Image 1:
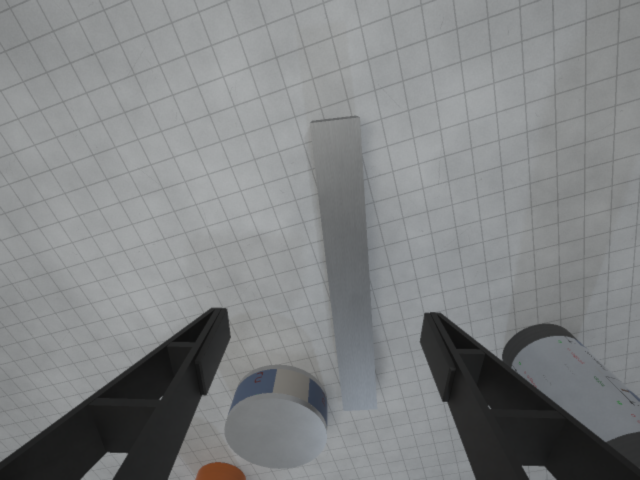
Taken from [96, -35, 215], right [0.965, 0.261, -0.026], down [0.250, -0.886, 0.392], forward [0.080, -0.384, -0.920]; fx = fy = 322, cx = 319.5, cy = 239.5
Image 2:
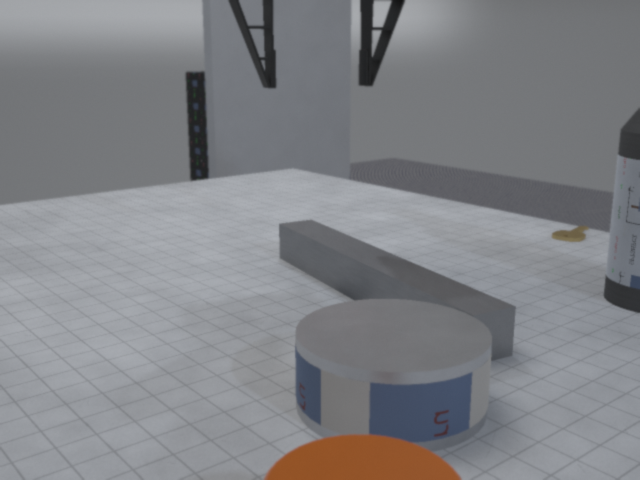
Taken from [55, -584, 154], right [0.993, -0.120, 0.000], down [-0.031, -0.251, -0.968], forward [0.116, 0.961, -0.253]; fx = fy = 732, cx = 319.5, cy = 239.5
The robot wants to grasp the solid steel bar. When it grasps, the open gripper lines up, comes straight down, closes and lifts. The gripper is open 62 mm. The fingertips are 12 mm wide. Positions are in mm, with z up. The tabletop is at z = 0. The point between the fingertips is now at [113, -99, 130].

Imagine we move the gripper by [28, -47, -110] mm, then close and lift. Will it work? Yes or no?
Yes

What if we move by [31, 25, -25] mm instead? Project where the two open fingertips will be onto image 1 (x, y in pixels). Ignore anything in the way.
[340, 246] and [508, 249]

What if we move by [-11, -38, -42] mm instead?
[219, 324] and [346, 327]
